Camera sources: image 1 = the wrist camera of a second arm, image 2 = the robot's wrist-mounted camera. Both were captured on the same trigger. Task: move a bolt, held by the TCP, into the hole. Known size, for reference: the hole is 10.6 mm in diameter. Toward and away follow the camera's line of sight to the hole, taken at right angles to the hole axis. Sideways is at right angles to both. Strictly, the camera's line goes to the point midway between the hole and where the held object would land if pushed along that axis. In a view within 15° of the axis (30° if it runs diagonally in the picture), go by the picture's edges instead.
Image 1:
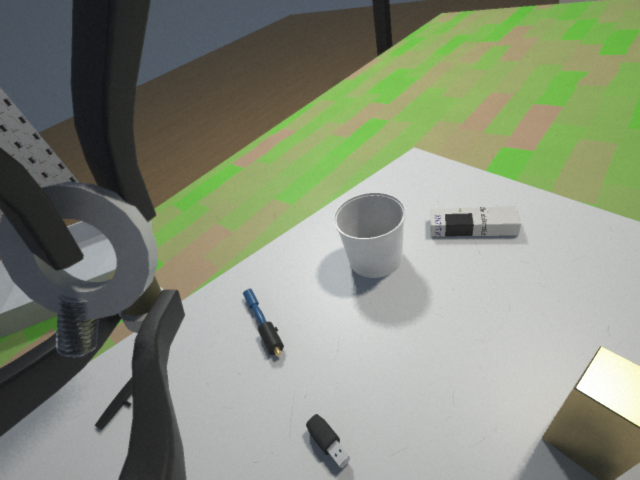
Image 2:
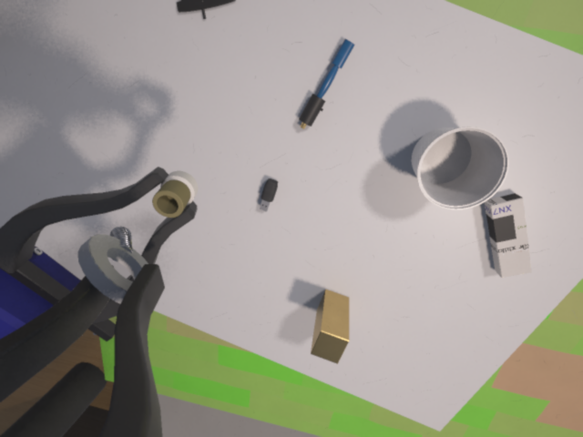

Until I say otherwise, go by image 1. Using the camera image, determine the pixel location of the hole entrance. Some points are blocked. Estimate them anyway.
(129, 275)

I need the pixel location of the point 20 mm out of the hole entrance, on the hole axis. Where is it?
(108, 233)

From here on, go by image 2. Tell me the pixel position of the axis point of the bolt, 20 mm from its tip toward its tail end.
(121, 255)

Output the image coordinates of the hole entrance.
(167, 204)

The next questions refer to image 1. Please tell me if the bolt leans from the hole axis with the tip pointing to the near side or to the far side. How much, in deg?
4.6 deg to the near side

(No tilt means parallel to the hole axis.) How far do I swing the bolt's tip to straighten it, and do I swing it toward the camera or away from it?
4.6°, away from the camera

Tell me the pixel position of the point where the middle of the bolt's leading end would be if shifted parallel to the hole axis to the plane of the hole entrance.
(80, 351)

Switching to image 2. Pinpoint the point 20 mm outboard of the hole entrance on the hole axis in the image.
(152, 225)

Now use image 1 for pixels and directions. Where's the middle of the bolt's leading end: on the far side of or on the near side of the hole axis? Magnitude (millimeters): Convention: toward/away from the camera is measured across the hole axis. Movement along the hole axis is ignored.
21.7 mm to the near side

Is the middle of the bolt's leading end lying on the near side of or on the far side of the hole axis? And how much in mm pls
21.7 mm to the near side

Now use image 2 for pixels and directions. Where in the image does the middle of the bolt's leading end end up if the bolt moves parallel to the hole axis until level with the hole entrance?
(122, 231)

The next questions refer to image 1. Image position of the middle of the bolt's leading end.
(76, 347)

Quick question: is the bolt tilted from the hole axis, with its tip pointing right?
No

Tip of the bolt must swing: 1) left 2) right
2

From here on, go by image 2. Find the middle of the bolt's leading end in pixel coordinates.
(120, 234)

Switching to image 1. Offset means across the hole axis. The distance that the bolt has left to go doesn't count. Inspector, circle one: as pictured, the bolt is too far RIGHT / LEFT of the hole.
Left

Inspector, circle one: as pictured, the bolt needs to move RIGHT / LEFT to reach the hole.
Right
